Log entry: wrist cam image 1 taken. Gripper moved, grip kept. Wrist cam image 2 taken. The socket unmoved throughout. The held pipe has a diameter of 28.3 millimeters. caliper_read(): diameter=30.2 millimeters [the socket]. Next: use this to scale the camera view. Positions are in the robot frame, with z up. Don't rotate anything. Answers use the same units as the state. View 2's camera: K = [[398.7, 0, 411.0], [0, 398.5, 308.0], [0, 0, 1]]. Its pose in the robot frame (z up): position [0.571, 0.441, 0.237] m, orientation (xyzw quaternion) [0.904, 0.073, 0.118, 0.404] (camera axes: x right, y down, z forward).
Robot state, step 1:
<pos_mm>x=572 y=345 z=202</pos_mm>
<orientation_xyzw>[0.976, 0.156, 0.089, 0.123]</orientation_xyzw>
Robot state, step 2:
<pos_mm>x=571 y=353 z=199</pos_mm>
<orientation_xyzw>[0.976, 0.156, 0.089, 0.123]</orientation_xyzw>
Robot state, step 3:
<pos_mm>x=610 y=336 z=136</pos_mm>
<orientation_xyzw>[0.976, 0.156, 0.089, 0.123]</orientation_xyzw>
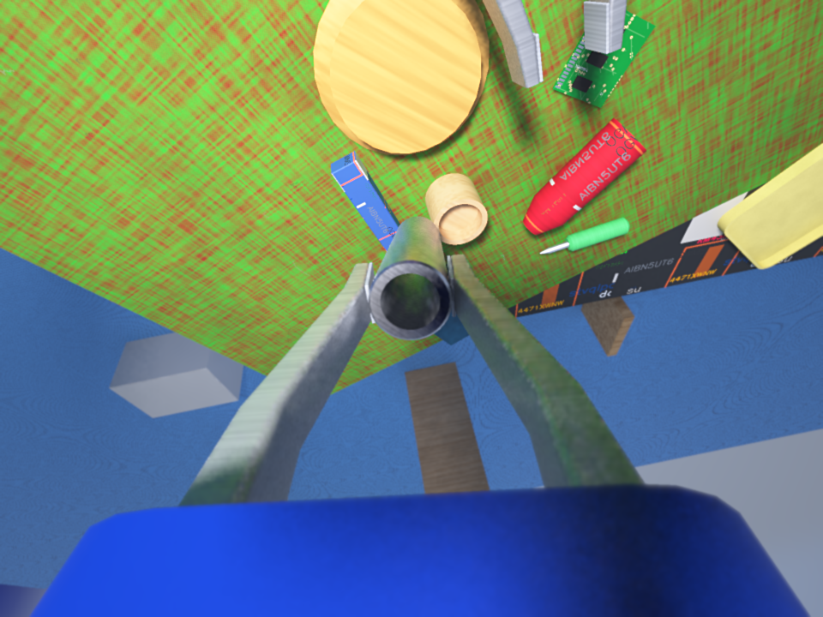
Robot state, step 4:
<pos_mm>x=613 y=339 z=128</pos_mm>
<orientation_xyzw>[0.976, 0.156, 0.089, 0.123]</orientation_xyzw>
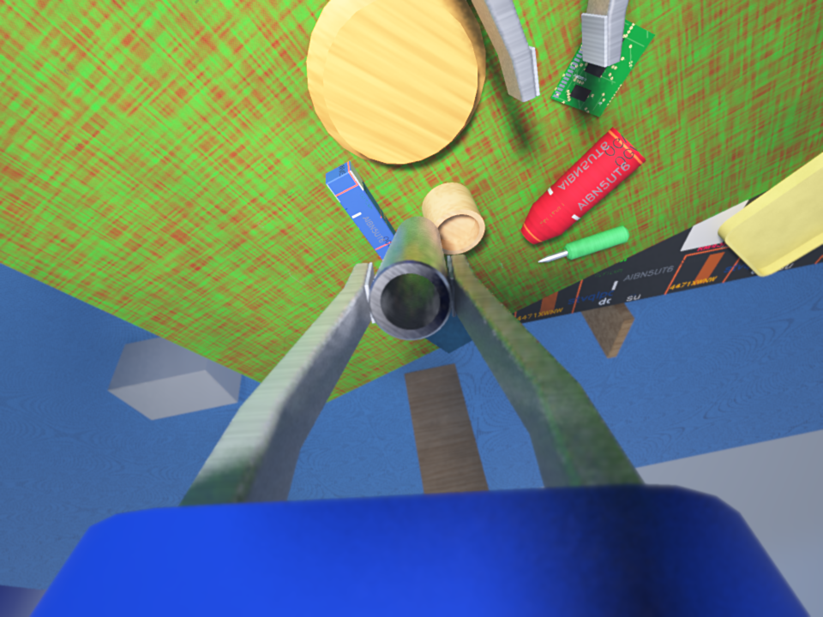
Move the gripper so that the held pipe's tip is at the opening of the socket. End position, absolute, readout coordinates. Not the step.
x=642 y=340 z=119
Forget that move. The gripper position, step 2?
x=571 y=353 z=199
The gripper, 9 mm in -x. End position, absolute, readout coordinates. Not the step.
x=604 y=339 z=128
